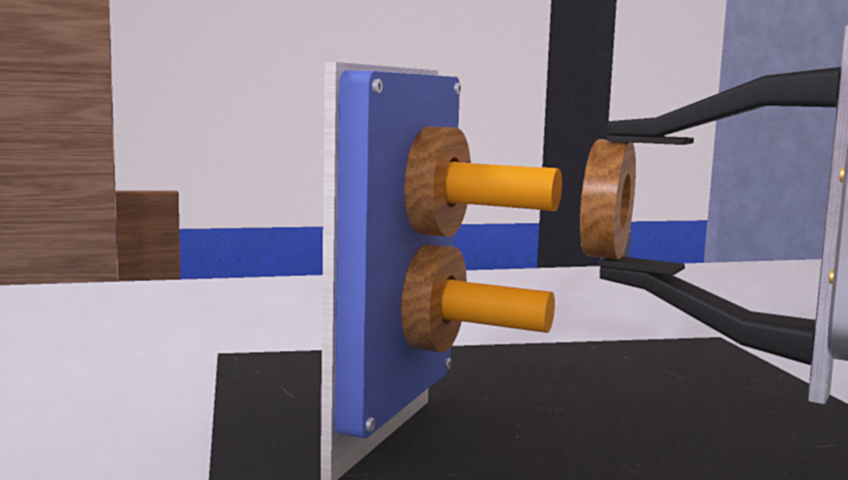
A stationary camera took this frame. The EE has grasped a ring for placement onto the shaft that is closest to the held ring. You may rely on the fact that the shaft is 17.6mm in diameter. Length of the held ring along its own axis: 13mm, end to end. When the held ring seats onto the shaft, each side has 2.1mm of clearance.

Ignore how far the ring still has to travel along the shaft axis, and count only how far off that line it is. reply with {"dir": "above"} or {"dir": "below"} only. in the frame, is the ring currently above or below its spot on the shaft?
{"dir": "below"}
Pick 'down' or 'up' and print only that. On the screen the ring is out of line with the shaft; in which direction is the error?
down
